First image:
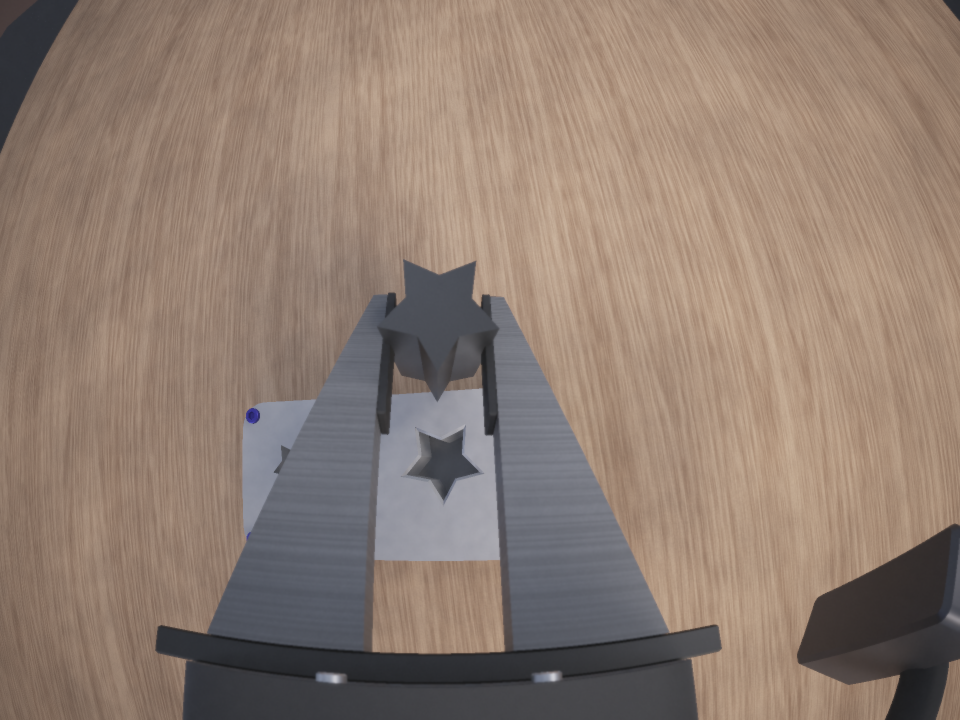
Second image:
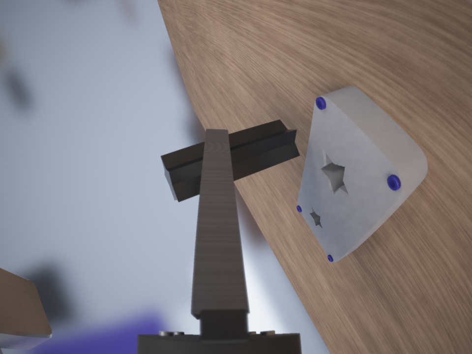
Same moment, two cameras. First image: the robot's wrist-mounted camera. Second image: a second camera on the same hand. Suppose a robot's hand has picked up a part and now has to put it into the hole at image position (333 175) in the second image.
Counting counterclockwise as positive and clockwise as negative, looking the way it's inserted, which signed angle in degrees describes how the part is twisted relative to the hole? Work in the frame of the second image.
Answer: -3°
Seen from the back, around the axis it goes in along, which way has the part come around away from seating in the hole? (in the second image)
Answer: Clockwise
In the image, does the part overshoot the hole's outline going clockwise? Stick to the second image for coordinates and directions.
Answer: Yes.
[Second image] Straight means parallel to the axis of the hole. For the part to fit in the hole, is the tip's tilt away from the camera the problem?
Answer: Yes
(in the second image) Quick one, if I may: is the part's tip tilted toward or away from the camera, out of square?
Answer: Away
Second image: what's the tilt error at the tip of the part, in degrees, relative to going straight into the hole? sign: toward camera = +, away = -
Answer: -13°
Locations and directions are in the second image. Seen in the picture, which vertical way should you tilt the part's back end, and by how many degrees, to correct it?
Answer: Down, 3°
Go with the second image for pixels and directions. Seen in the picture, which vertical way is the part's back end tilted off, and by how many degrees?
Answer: Up, 3°
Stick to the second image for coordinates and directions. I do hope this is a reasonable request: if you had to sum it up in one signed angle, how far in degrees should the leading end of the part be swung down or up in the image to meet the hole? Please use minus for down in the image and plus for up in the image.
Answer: +3°
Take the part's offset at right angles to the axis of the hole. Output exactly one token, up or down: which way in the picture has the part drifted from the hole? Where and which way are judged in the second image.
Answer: up
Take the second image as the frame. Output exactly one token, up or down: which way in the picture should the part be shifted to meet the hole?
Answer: down
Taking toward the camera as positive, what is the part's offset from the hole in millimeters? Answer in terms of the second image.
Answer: -14.5 mm
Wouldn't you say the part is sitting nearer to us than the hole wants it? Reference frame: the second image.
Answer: No
